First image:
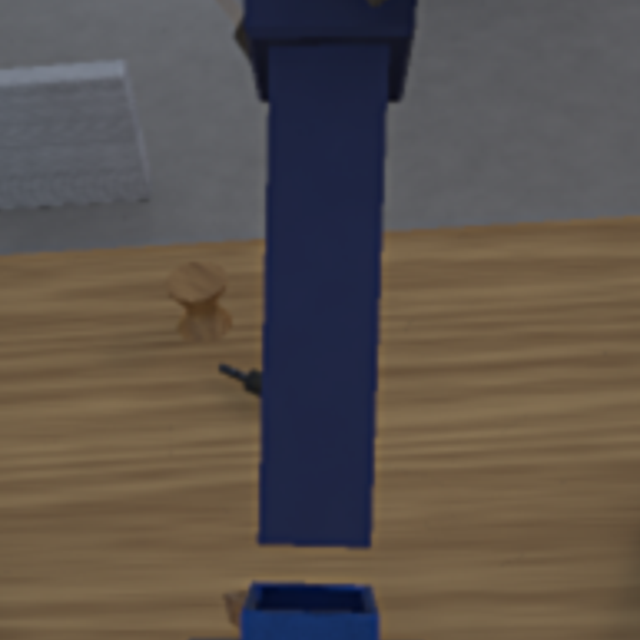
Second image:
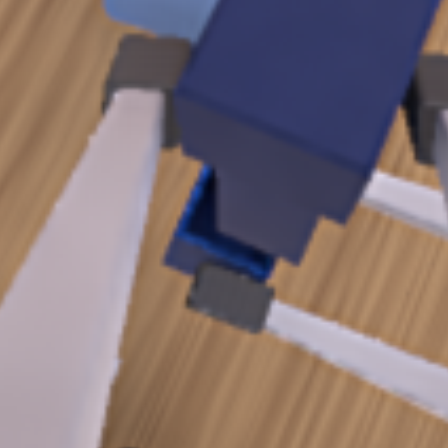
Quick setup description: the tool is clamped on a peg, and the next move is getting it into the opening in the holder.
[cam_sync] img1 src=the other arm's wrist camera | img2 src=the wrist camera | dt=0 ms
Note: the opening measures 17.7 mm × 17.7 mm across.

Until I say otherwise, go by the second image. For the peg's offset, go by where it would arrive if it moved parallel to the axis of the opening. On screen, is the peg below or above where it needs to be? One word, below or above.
below
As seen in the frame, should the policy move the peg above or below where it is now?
Above
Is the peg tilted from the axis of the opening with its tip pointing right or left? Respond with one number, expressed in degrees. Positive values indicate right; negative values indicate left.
5.4
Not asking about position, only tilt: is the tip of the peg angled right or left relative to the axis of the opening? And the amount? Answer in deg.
5.4° right
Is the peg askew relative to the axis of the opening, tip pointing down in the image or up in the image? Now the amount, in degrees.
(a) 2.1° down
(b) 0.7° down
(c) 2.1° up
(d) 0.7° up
a
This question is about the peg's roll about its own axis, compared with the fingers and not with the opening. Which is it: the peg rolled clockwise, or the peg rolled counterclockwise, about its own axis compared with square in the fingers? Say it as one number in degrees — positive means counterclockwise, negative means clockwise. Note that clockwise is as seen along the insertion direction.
-20.3
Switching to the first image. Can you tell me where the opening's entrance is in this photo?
(311, 596)
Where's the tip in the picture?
(315, 542)
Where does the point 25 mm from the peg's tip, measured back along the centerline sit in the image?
(320, 382)
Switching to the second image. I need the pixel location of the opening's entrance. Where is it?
(242, 206)
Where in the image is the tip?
(275, 208)
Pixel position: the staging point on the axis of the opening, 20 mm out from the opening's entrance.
(253, 190)
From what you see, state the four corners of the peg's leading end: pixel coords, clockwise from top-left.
(253, 151), (332, 186), (299, 267), (218, 231)
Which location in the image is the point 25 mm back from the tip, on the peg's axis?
(281, 182)
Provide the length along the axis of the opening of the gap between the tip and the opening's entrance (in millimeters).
10.2
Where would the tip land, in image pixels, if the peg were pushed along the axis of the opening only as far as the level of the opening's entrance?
(269, 215)
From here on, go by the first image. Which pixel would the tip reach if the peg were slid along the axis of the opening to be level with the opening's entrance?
(313, 605)
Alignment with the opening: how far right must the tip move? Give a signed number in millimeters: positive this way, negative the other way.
-0.4
